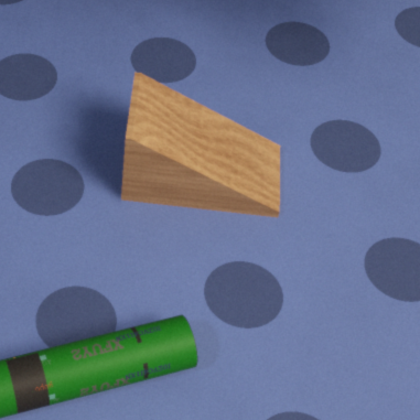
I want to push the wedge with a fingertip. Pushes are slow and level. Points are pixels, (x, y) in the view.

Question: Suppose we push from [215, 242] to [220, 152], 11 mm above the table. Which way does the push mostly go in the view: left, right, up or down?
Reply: up

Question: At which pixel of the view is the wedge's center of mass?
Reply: [183, 152]

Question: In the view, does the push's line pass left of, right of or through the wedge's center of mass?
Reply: Right of it

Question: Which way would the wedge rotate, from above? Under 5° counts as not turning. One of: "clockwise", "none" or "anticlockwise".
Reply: anticlockwise
